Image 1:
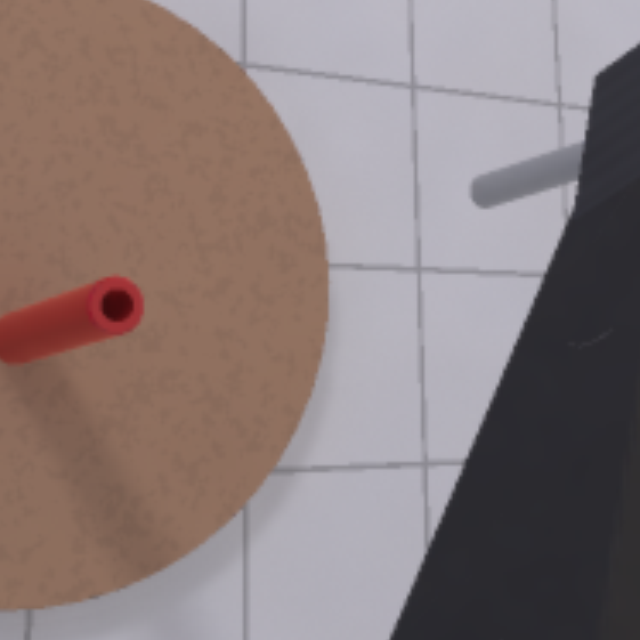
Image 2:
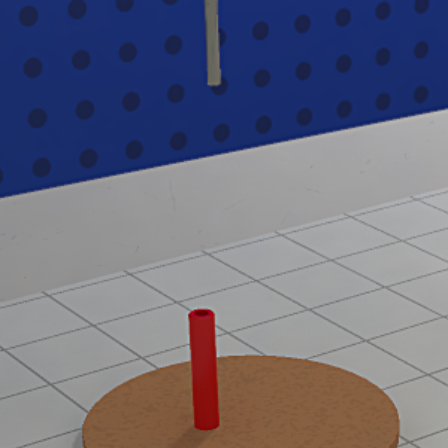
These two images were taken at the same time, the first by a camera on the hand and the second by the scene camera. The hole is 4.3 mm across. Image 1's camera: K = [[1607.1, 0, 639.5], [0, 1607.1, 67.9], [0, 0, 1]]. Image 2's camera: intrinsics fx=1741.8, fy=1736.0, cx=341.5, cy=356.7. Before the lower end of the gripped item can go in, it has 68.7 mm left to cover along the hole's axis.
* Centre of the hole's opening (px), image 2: (201, 313)
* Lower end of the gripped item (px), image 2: (214, 84)
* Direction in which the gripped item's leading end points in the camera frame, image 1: [-0.64, 0.24, 0.73]
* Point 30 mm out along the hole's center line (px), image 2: (196, 214)
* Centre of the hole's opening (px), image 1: (117, 305)
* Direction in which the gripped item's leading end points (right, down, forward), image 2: [0.01, 0.91, 0.42]
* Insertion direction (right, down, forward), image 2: [0.01, 0.91, 0.42]
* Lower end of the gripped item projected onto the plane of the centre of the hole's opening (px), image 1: (181, 289)
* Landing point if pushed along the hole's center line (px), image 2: (224, 320)
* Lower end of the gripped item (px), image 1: (482, 192)

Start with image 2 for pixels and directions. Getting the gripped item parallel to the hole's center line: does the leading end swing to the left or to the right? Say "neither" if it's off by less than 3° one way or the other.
neither
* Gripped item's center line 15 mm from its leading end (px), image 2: (211, 28)

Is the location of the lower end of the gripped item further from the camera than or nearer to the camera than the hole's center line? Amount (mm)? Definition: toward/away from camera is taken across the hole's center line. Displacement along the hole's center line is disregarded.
6 mm nearer
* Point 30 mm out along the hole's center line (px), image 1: (224, 270)
